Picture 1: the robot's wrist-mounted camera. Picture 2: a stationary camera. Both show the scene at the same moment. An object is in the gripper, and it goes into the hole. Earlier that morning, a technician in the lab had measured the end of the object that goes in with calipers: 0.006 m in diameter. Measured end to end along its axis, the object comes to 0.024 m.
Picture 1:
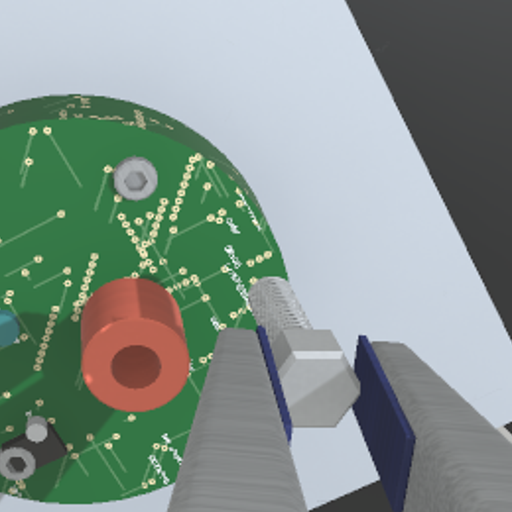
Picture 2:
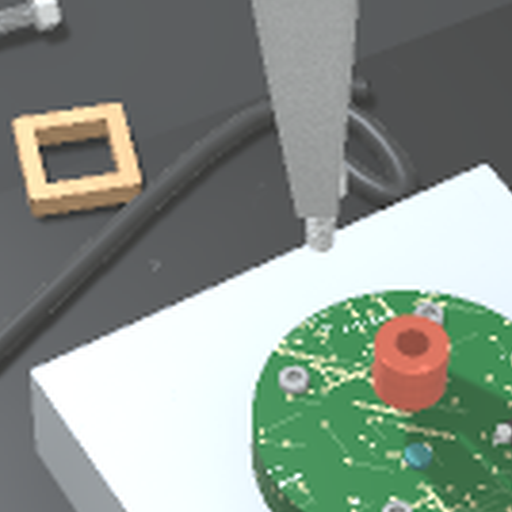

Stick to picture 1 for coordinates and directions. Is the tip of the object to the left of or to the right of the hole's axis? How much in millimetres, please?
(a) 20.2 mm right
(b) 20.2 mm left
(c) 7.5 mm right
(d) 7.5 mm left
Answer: a
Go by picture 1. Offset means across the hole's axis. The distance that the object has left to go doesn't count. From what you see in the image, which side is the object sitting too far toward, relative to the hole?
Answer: The right
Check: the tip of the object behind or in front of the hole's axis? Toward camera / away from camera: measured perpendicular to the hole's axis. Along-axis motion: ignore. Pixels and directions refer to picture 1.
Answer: in front
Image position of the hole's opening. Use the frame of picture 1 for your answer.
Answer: [135, 367]
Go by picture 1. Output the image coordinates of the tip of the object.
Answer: [270, 295]
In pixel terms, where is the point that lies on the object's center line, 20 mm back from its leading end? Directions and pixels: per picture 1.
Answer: [307, 375]
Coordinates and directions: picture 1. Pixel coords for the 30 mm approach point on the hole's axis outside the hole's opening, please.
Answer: [150, 496]
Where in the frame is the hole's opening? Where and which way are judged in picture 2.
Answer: [412, 342]
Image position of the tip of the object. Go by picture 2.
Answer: [321, 242]
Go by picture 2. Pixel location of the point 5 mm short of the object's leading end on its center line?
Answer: [321, 227]
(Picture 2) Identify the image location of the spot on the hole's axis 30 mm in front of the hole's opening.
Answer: [421, 254]
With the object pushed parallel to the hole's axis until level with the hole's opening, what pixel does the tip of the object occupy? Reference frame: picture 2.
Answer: [318, 286]
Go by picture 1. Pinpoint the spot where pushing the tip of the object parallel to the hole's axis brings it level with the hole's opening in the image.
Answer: [251, 248]
